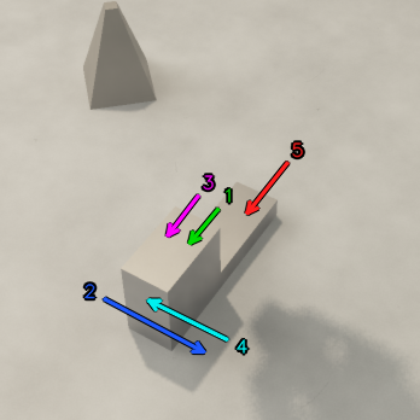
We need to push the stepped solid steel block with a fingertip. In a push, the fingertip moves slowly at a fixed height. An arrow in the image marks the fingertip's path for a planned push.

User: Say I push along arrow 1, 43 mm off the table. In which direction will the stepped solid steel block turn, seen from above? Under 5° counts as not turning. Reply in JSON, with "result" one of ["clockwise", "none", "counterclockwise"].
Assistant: {"result": "none"}
